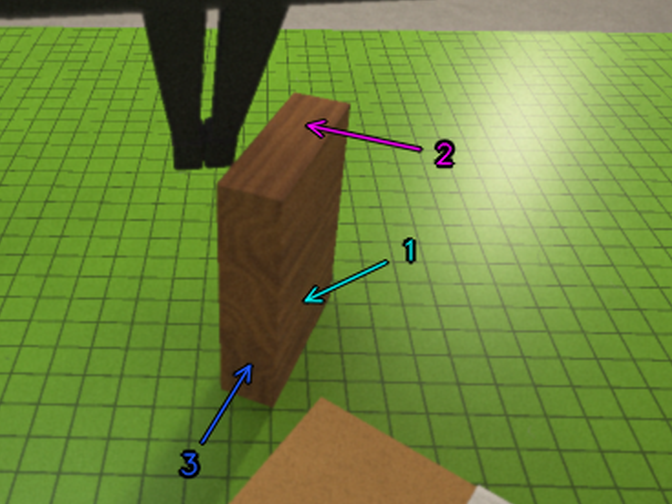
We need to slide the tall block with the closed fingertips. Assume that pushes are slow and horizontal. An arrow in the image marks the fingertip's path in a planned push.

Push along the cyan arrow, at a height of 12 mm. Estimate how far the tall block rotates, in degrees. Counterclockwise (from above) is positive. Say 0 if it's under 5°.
25
